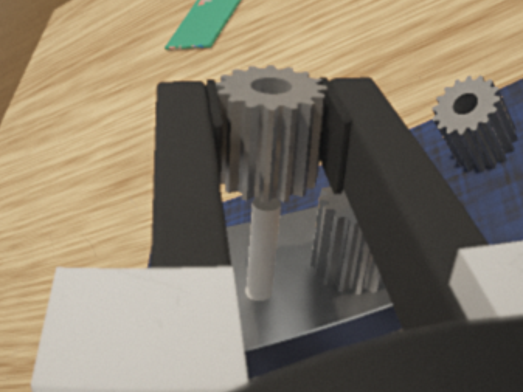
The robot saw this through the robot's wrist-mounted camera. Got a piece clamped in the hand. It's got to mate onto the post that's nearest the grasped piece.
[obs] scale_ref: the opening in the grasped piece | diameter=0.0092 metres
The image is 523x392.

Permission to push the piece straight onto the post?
Yes. It's lined up and straight, so push it straight on.
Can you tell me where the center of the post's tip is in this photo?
[266, 203]
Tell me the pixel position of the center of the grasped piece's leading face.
[265, 174]
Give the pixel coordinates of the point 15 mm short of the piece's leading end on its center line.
[269, 116]
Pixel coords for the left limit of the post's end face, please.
[252, 202]
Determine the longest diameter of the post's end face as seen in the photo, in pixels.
28
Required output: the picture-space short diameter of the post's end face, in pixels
16
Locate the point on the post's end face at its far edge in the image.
[267, 195]
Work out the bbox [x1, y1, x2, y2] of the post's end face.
[252, 195, 280, 211]
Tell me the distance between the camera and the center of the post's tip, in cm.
15.5 cm
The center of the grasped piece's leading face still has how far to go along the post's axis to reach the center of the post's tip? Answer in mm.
8 mm
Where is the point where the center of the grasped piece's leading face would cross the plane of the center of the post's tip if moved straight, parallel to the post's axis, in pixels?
[263, 202]
